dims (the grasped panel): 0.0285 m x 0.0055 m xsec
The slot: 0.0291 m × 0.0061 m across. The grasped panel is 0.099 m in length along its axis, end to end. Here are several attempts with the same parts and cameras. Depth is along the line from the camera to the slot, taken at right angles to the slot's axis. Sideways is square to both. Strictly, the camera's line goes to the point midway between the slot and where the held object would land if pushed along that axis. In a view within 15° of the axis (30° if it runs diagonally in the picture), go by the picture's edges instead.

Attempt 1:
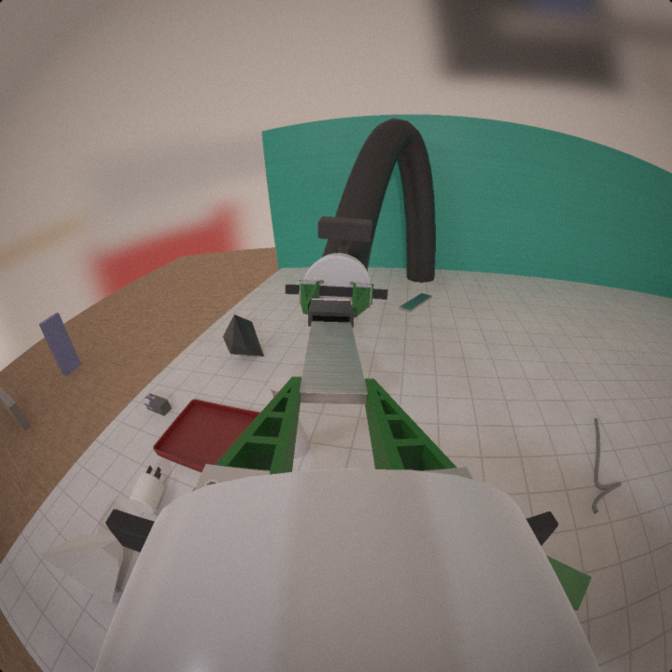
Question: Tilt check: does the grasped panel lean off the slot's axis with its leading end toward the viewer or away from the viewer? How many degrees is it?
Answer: 0°
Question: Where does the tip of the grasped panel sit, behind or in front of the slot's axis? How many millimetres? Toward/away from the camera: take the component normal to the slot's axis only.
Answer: 0.0 mm
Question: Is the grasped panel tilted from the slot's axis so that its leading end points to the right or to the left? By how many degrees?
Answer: 0°
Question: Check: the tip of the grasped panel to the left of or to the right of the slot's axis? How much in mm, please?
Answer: 0.0 mm
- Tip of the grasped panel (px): (331, 325)
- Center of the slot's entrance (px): (330, 319)
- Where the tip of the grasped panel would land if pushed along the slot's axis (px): (330, 319)

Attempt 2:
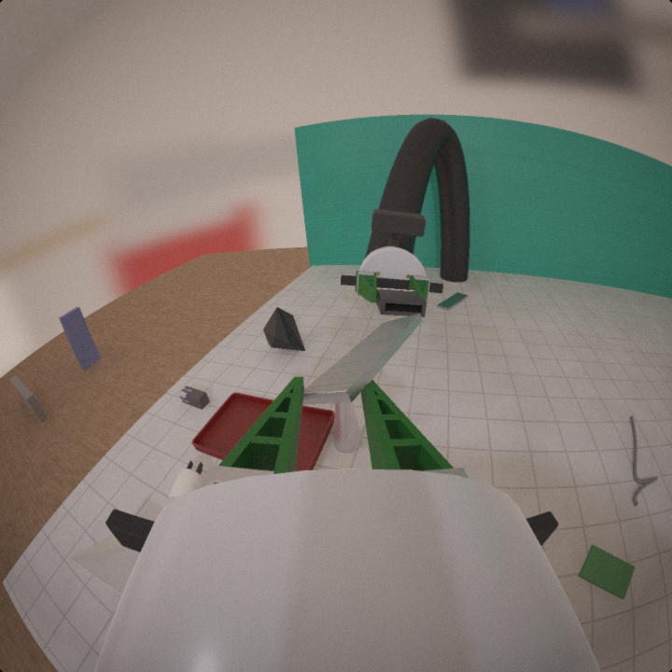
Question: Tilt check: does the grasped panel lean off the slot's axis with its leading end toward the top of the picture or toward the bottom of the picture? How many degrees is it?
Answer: Up, 5°
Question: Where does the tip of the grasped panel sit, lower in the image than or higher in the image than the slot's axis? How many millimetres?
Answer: Lower, 3.7 mm
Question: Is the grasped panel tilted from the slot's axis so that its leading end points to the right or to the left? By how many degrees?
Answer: Right, 29°
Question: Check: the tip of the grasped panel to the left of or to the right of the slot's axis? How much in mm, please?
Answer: Left, 5.1 mm
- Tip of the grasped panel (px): (402, 321)
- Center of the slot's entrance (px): (403, 308)
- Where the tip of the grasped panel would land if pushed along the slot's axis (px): (397, 312)

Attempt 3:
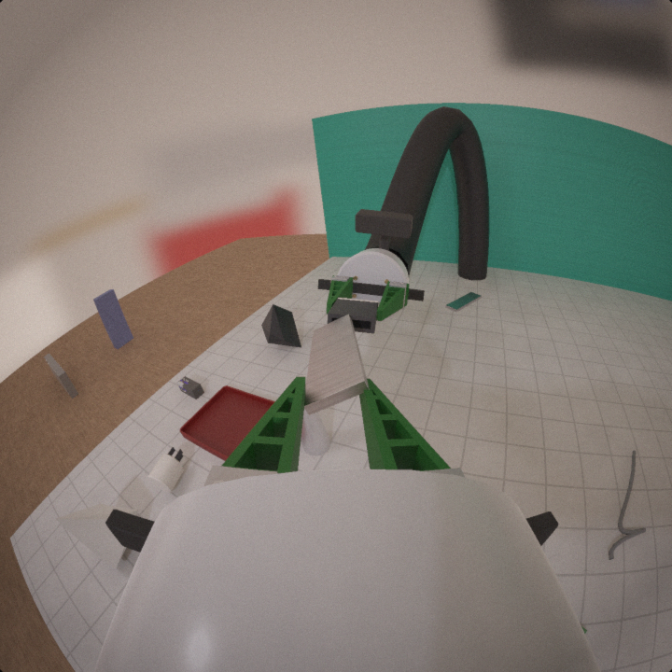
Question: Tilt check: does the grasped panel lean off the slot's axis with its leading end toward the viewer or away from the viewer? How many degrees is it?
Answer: Away, 7°
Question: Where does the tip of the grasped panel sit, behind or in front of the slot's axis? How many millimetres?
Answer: Behind, 6.0 mm
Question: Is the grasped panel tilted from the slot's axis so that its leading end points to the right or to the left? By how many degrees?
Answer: Left, 10°
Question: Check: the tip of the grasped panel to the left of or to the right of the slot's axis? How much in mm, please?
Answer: Left, 11.7 mm
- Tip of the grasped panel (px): (332, 325)
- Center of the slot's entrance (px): (351, 323)
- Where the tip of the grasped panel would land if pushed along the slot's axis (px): (333, 323)
